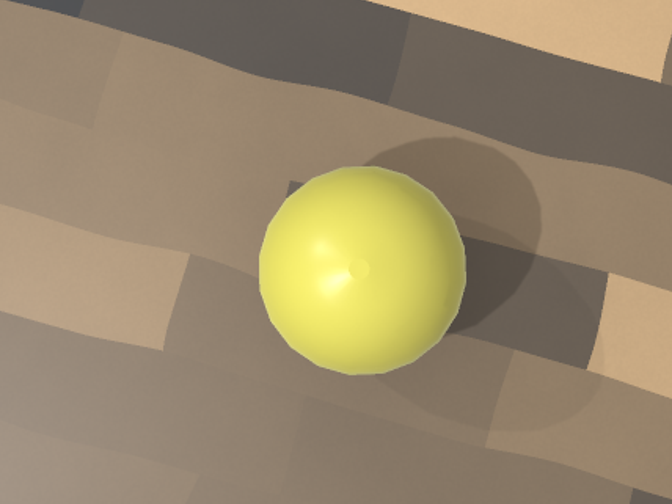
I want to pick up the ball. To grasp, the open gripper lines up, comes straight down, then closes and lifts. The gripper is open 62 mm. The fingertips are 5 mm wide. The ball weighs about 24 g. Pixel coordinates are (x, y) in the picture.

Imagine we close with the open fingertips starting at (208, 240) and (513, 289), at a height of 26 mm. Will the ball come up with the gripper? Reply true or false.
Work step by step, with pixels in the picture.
Way in: clear.
The fingers overlap it by 17 mm from their tips.
Width at the pads: 40 mm
Once gripped, the pads press on it about 10° from head-on.
Weight: about 24 g
Center of mass: (362, 269), 1 mm horizontally from the middle of where it's gripped
The pads can hold that.
Answer: true
